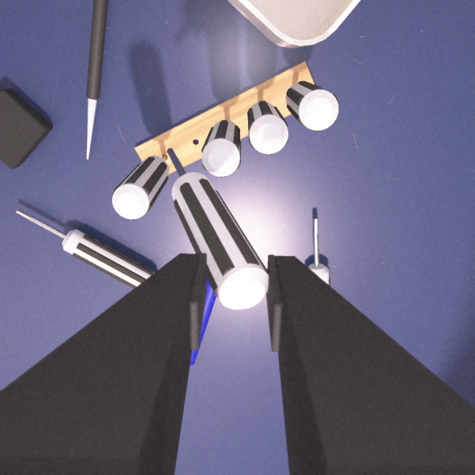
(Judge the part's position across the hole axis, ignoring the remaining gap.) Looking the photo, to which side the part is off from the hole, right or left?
Left
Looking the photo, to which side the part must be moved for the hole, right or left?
Right
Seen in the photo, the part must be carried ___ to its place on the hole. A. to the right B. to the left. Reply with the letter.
A
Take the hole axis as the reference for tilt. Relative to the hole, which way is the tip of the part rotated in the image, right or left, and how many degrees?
Left, 20.3 degrees
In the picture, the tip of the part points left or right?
left
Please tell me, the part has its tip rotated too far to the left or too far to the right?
Too far to the left.
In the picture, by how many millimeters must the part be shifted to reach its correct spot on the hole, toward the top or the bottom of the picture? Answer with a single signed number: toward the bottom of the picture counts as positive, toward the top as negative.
+9.4 mm
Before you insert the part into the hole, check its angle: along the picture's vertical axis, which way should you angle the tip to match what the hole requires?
Down
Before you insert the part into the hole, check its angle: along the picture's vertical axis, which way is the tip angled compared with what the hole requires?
Up
